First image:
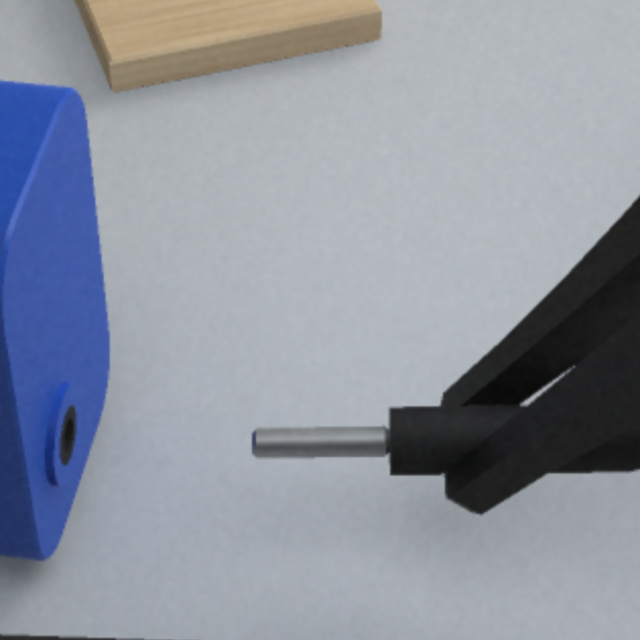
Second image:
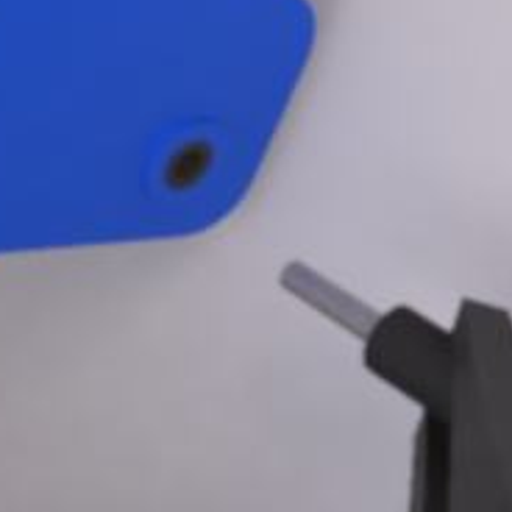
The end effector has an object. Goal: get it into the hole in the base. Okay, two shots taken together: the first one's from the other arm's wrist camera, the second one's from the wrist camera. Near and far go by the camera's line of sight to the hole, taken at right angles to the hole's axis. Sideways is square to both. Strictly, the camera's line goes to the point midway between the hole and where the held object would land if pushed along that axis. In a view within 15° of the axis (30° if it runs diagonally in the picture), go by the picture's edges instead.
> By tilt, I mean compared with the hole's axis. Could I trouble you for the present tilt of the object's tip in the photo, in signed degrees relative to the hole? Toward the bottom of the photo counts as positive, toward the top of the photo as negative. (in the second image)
+7°

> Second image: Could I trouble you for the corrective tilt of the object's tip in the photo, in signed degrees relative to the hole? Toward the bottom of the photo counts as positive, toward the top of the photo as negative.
-7°

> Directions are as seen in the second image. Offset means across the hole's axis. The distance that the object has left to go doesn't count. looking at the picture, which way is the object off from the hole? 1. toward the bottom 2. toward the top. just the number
1

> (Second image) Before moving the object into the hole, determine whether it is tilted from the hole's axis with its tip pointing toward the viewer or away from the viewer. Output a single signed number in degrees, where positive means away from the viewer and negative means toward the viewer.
6

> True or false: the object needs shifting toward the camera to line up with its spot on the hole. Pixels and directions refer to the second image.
False
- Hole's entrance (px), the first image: (68, 435)
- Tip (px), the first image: (252, 443)
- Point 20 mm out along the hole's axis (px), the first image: (213, 453)
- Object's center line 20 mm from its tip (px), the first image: (405, 441)
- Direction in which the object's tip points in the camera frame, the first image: [-1.00, 0.01, 0.06]
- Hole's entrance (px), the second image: (188, 165)
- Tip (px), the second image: (288, 272)
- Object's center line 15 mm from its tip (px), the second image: (371, 327)
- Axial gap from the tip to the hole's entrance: 2.53 cm
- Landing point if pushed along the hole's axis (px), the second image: (171, 166)
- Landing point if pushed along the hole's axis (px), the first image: (65, 420)
